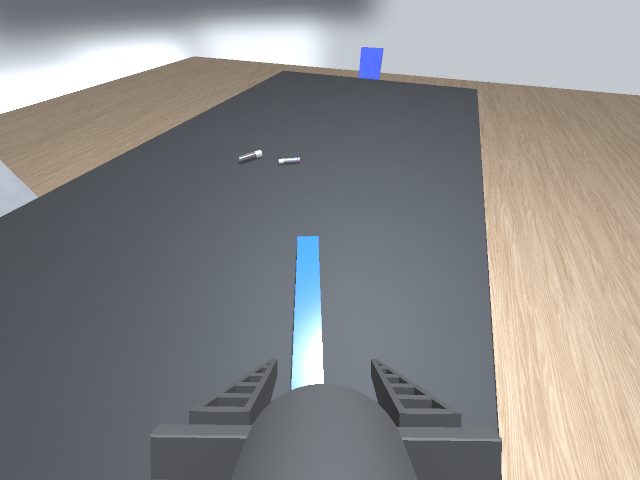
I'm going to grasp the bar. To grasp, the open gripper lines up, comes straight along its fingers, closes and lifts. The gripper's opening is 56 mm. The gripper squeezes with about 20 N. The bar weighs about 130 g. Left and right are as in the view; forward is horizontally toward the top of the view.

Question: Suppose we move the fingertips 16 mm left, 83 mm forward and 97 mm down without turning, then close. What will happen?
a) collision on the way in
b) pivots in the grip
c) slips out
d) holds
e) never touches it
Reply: d

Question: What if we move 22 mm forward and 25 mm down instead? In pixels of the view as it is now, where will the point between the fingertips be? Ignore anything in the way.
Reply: (323, 345)

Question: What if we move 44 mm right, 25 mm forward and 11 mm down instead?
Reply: (386, 332)

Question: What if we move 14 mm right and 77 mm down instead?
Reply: (341, 397)
